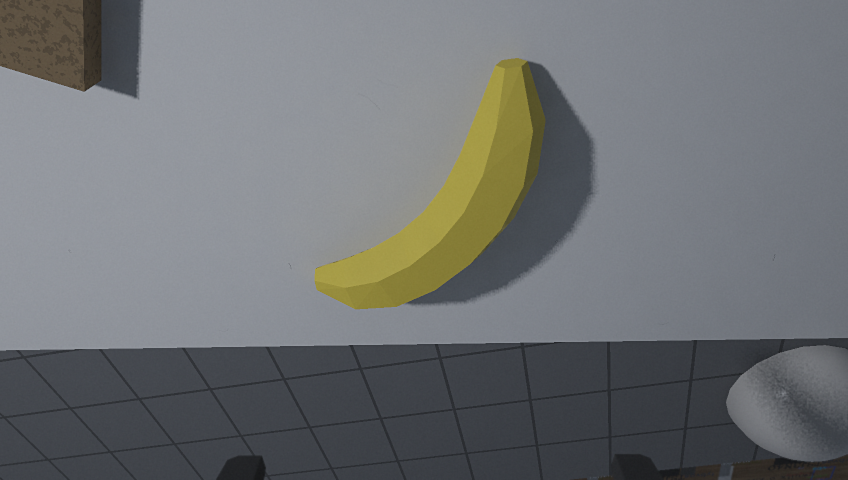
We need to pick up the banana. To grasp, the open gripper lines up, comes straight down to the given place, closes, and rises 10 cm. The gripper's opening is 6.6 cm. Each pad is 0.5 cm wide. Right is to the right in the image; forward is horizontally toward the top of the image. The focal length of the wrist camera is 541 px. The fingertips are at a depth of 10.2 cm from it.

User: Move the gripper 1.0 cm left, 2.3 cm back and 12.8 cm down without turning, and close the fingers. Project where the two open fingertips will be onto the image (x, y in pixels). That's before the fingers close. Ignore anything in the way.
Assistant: (328, 208) and (490, 205)

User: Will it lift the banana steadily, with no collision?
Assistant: No.

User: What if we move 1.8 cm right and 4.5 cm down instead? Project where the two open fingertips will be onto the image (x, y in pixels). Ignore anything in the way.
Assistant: (379, 302) and (636, 300)

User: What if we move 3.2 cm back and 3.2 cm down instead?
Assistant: (313, 424) and (556, 423)
